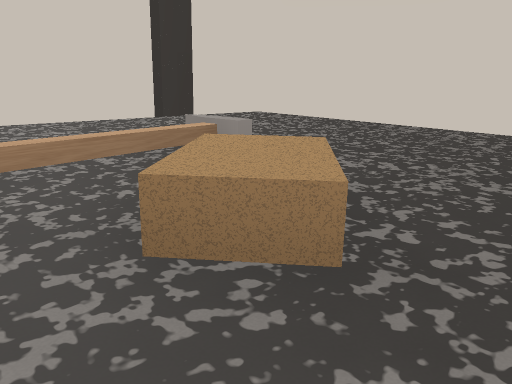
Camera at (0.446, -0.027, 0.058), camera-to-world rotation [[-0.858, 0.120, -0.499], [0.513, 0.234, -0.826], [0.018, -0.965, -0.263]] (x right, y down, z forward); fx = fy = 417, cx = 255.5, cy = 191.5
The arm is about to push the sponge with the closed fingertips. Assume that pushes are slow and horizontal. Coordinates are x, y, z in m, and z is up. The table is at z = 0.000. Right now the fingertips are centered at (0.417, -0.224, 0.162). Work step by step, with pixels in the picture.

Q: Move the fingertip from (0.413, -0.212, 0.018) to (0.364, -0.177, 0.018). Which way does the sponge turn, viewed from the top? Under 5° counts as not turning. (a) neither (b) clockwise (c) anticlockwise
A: Center of mass: (255, 182)
Path: (99, 172) to (237, 177)
Looking along the push, its line passes 0.006 m right of the center of mass.
Pushing on the right turns it counterclockwise.
Answer: c
